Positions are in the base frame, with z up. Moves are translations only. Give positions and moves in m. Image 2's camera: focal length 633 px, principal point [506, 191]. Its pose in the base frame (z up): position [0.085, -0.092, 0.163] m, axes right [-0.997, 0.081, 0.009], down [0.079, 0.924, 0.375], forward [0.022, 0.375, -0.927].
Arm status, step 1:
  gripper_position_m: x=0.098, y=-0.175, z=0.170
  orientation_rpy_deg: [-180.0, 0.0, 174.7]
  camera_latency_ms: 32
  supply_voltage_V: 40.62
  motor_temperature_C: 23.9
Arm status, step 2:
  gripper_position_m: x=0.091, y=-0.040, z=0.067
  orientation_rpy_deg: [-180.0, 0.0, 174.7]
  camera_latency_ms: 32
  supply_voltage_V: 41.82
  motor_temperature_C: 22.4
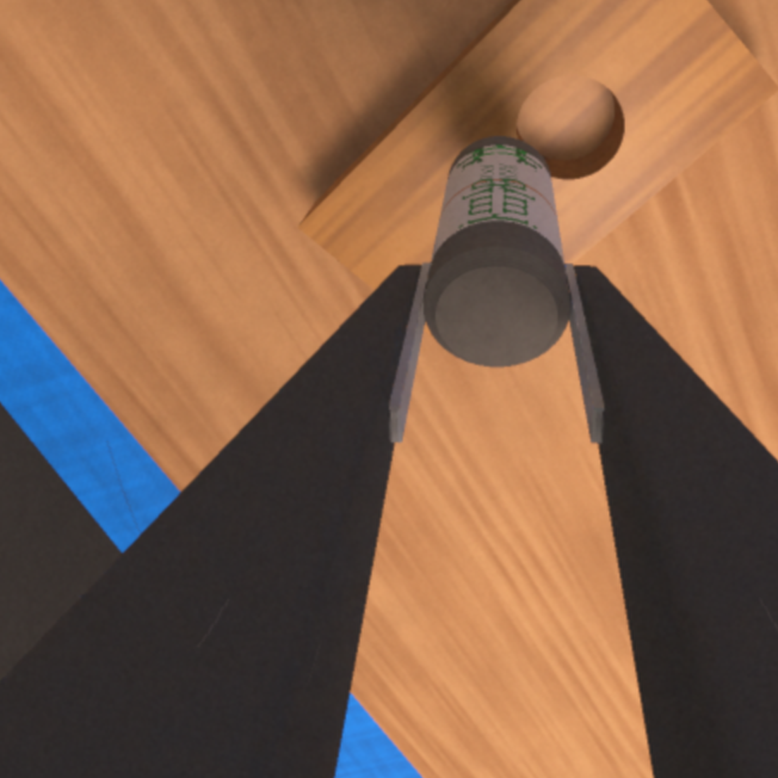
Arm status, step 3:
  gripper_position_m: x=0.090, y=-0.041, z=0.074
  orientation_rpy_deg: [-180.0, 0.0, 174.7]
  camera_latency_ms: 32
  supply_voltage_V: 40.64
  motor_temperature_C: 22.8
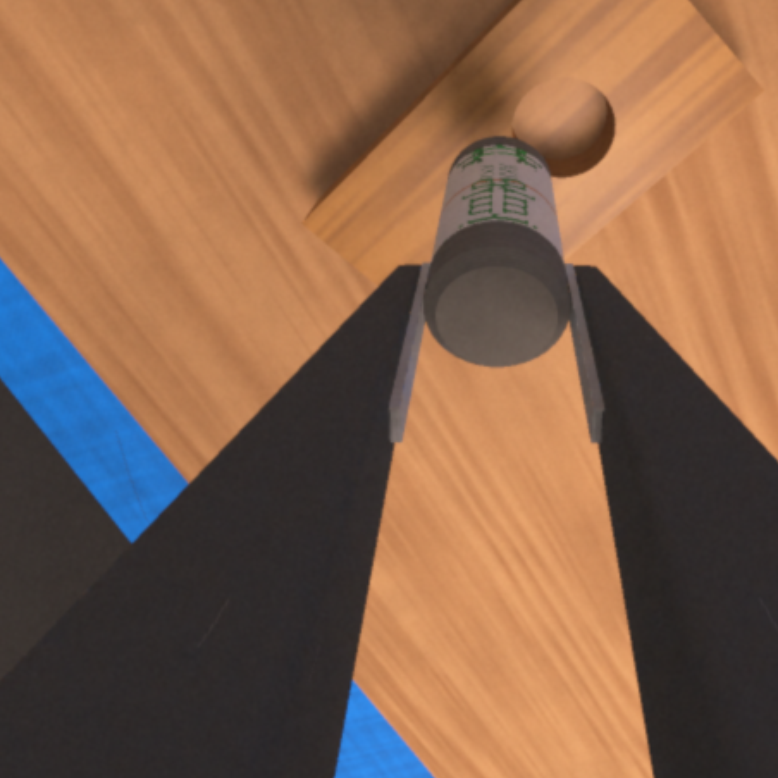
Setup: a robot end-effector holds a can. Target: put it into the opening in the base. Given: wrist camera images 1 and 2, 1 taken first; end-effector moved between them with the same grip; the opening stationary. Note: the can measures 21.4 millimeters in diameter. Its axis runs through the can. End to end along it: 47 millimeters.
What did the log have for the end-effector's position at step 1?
x=0.098, y=-0.175, z=0.170
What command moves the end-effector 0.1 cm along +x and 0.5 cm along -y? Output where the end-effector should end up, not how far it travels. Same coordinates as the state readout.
x=0.091, y=-0.046, z=0.074
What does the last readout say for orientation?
[-180.0, 0.0, 174.7]
